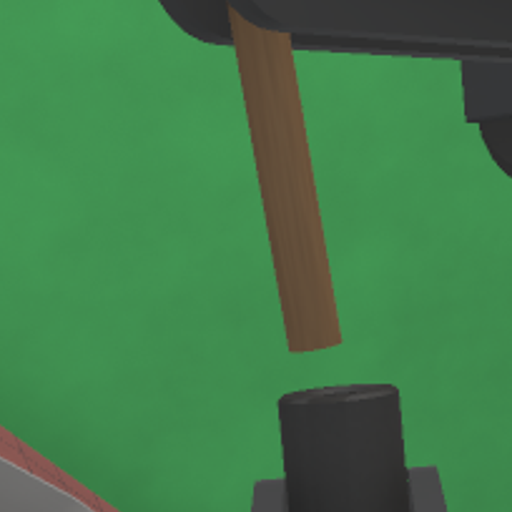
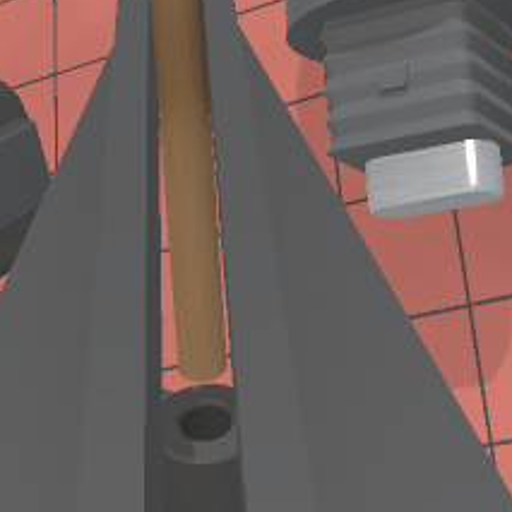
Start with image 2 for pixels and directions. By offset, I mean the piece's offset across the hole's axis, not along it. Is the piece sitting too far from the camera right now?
Yes

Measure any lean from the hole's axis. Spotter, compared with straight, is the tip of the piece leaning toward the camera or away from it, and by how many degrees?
Toward the camera, 6°
